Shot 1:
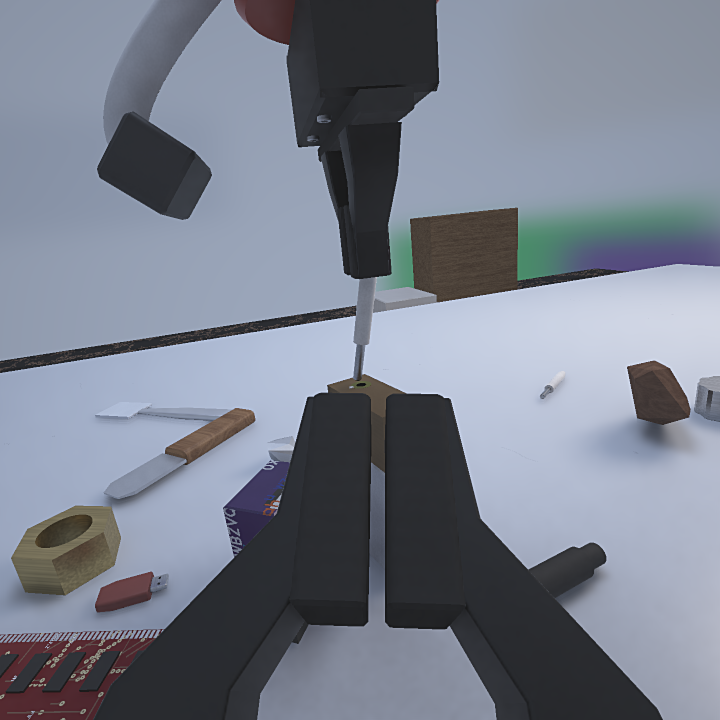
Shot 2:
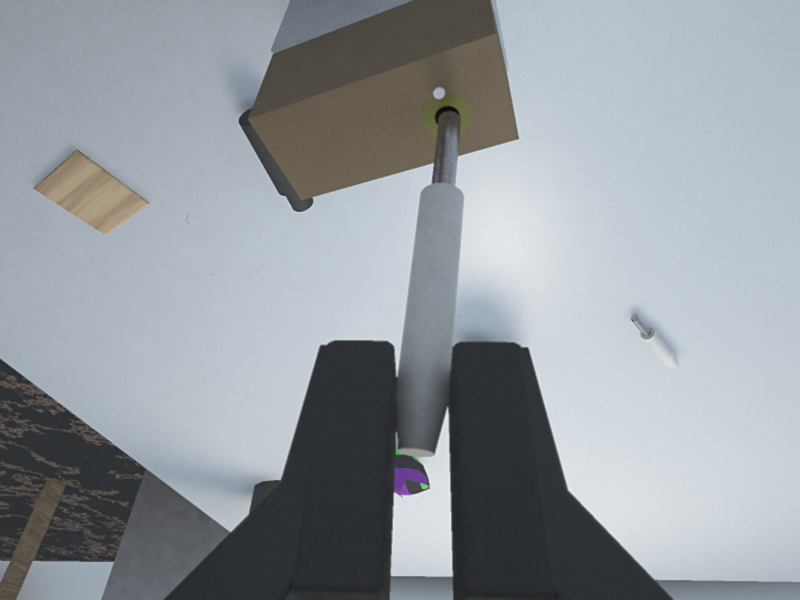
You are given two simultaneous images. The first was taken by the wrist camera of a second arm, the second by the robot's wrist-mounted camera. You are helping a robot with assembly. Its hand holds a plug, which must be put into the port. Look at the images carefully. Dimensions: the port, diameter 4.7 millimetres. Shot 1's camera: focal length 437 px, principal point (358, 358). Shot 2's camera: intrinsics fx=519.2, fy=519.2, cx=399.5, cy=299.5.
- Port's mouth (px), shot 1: (361, 384)
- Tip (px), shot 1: (357, 379)
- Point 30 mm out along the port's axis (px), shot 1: (354, 321)
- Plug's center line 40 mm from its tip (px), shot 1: (366, 293)
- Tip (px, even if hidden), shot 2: (450, 117)
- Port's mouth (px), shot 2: (447, 117)
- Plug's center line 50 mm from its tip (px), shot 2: (423, 386)
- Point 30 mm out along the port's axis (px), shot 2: (451, 231)
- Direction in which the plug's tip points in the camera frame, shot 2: [0.12, -0.88, 0.46]
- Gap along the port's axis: 0.0027 m
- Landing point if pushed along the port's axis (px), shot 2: (449, 109)
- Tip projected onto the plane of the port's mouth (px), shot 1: (357, 385)
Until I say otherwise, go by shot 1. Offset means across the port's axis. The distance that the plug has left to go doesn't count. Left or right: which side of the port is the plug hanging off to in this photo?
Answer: left
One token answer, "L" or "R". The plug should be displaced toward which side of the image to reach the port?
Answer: R
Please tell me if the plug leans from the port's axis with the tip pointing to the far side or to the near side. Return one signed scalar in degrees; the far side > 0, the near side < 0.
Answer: 3.3
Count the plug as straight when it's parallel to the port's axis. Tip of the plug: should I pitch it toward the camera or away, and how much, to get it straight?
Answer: Toward, 3.3°
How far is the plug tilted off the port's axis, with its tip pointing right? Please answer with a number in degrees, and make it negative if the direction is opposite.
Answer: -11.3
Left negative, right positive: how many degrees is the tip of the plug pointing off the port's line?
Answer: -11.3°
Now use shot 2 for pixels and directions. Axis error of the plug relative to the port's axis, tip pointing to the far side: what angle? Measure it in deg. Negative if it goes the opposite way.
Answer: -10.2
